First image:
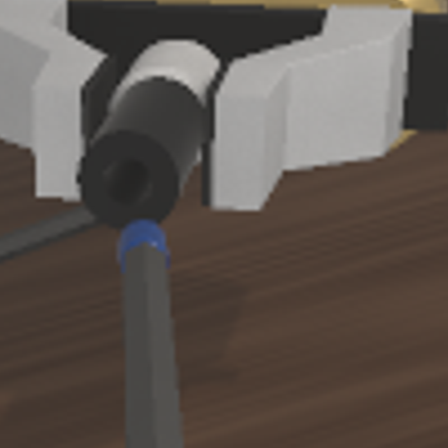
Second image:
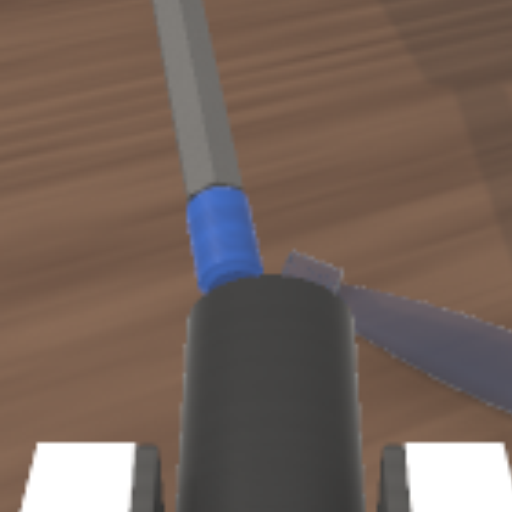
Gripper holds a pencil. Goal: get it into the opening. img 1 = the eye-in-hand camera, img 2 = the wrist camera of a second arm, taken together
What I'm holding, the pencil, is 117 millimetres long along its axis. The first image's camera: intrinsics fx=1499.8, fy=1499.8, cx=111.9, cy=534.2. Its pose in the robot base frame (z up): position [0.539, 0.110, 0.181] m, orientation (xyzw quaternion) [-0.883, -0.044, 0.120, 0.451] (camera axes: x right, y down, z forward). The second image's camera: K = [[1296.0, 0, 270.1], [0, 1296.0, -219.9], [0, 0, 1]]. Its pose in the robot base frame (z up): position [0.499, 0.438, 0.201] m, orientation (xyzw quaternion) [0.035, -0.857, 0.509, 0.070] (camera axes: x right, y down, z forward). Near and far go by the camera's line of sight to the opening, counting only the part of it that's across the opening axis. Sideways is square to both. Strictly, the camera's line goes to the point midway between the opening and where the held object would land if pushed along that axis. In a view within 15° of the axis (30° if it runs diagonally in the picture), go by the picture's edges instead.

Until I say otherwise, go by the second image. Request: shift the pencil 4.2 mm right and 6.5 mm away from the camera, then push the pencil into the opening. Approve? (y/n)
No. That move goes the wrong way. Tilt the pencil's tail end 11° right and 3° away from the camera, pivoting on its leading end. Move the pencil 4.2 mm right and 6.5 mm toward the camera. Then push it straight in.

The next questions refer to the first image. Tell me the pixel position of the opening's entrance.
[128, 182]

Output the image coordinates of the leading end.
[142, 241]

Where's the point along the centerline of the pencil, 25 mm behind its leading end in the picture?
[145, 293]

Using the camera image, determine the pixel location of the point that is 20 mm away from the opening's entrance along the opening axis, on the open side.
[104, 224]

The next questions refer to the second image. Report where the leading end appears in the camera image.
[232, 286]

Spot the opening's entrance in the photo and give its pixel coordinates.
[270, 327]

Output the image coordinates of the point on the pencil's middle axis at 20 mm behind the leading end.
[205, 146]

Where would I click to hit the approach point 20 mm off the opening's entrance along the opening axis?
[270, 176]

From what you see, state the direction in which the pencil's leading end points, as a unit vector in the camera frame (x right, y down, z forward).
[0.20, 0.58, -0.79]

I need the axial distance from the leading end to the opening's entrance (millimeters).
9.7

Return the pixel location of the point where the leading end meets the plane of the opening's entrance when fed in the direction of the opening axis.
[230, 364]

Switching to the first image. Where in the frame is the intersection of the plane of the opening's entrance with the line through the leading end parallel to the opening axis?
[152, 220]

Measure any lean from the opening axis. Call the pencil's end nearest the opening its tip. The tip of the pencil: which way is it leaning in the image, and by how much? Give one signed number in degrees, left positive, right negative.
9°

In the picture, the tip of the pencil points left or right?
left
